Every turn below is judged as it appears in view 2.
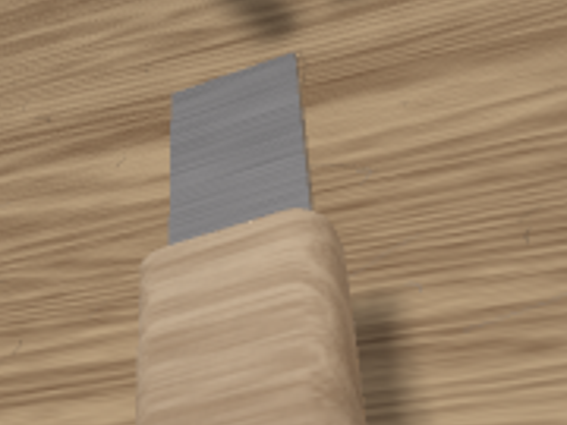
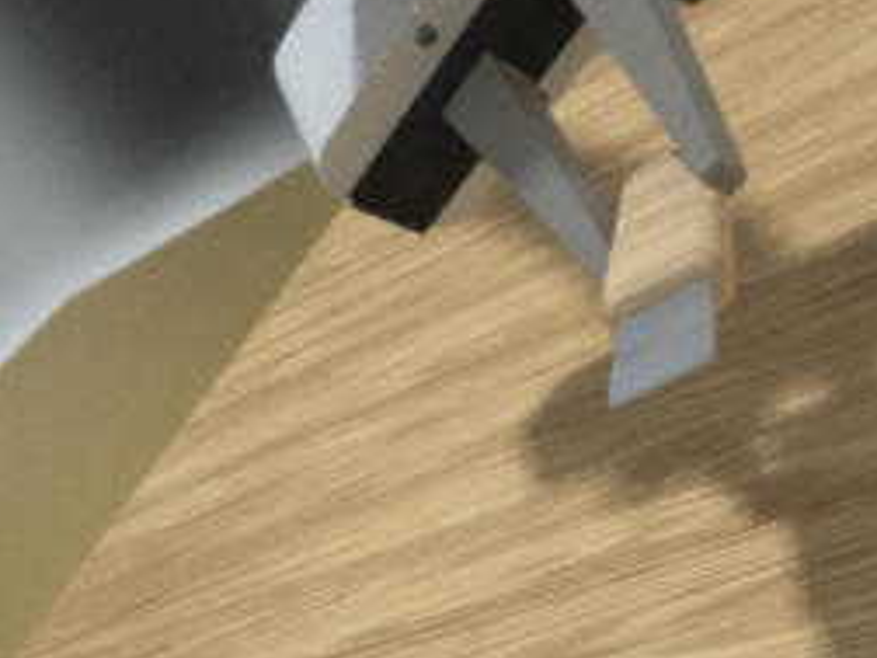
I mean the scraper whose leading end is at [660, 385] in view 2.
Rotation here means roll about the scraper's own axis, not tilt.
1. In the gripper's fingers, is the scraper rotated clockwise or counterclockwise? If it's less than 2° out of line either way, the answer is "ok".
Clockwise
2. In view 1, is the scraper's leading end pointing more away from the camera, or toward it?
Away
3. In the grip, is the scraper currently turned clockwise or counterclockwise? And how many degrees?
Clockwise, 21°
